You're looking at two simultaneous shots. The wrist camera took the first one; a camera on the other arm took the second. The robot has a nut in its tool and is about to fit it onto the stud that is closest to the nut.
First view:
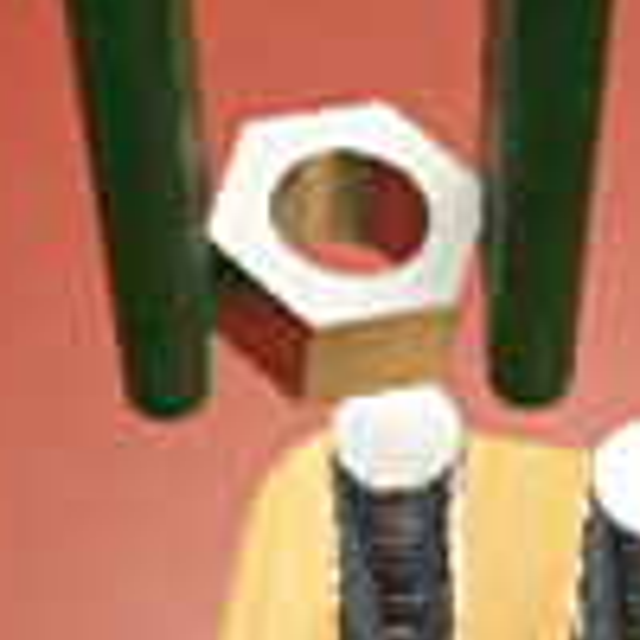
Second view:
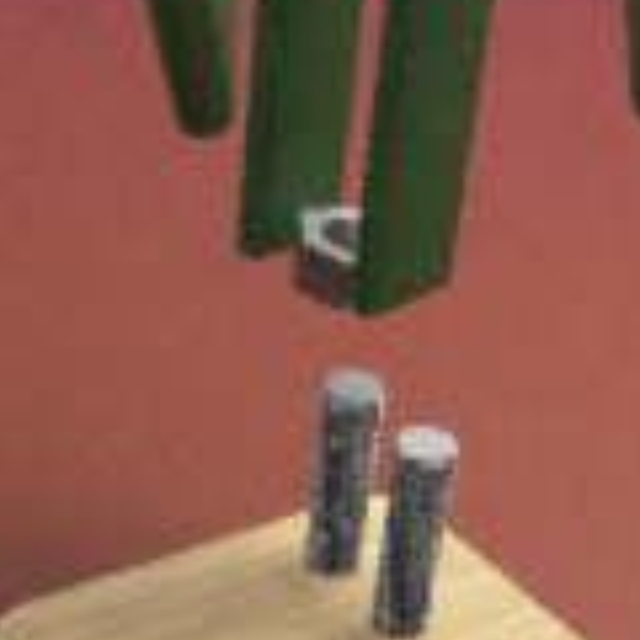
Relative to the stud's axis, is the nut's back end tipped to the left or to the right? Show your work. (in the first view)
Lower end at [335, 302]
10 mm back along its center line: [357, 166]
If it were straight, that would be at [331, 175]
The difference has a component of 26.2 px to the right
At about 20.45 px/mm, that's 26.2 / 20.45 = 1.3 mm
Its back end leans asin(1.3 / 10) = 7° that way, so its lower end points to the left
Answer: right
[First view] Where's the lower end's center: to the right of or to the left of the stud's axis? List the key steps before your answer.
Lower end at [335, 302], stud at [396, 433]
Gap along the axis ≈ 13.1 mm
Pushed straight on, it lands at [339, 444]
Its miss has a component of 56.7 px to the left
Scale that way ≈ 17.46 px/mm
Offset = 56.7 / 17.46 = 3.2 mm
Answer: left
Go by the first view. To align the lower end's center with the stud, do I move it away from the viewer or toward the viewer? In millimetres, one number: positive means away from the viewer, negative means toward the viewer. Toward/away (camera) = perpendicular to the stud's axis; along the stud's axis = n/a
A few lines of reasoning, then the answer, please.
The first view: lower end at [335, 302], stud at [396, 433]
The second view: lower end at [341, 284], stud at [353, 384]
Let g be the gap along the axis, d the offset away from the first view's camera, and s the offset to the right in the first view
s ≈ -3.2 mm
In the first view it looks 6.6 mm out along the axis: 0.56 g + 0.83 d + 0.02 s = 6.6
In the second view it looks 12.0 mm out along the axis: 0.86 g + 0.4 d - 0.31 s = 12.0
Solving: g = 13.2 mm, d = -0.9 mm
Answer: 0.9
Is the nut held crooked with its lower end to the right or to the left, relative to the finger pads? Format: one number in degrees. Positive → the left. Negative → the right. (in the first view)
7
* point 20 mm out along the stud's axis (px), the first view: [397, 204]
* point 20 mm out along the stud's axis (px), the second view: [370, 242]
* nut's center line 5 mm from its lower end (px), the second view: [350, 249]
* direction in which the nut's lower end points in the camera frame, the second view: [-0.25, 0.75, 0.62]
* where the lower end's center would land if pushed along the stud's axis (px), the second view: [331, 376]
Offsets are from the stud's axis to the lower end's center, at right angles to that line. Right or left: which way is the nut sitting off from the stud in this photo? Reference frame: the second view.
left
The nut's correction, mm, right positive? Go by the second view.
3.0 mm
